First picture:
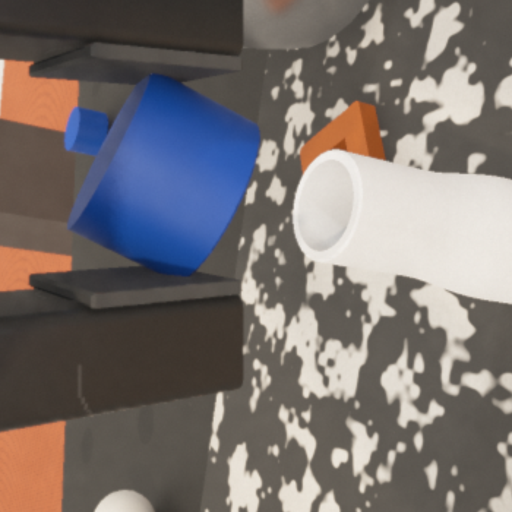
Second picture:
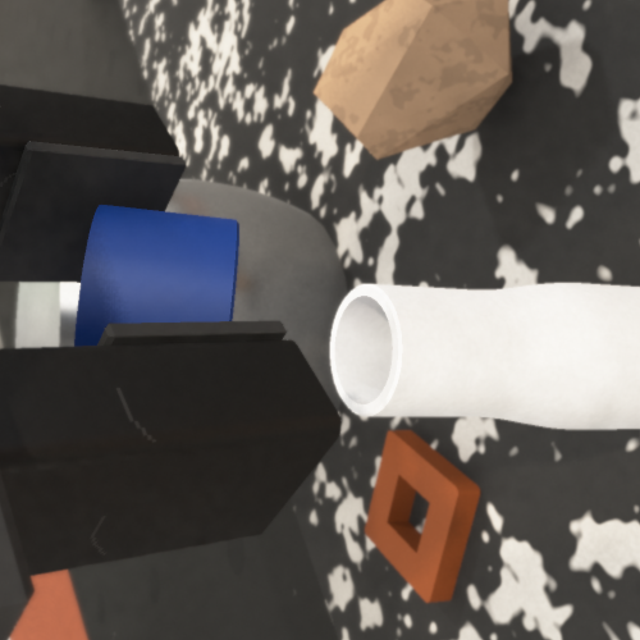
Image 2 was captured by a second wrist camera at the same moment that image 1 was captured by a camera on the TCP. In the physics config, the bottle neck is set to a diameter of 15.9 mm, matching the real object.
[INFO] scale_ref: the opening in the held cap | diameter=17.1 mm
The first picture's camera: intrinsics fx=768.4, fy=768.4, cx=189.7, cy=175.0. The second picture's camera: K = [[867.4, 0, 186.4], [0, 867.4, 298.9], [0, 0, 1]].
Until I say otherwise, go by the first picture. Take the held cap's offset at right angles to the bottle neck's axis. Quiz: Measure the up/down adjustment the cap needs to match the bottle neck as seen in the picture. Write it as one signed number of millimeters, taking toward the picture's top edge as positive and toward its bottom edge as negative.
+2 mm
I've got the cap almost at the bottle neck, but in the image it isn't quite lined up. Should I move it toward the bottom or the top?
top
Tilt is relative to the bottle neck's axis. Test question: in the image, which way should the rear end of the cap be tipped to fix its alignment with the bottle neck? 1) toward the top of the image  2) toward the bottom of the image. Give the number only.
2
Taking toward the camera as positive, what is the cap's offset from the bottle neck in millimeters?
7 mm
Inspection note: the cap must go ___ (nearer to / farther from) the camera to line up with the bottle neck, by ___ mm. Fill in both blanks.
Farther from, 7 mm
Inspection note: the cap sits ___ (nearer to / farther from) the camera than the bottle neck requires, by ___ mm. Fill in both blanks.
Nearer to, 7 mm
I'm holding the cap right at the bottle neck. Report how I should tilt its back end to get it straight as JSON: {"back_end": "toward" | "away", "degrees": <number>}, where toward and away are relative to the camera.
{"back_end": "toward", "degrees": 13}
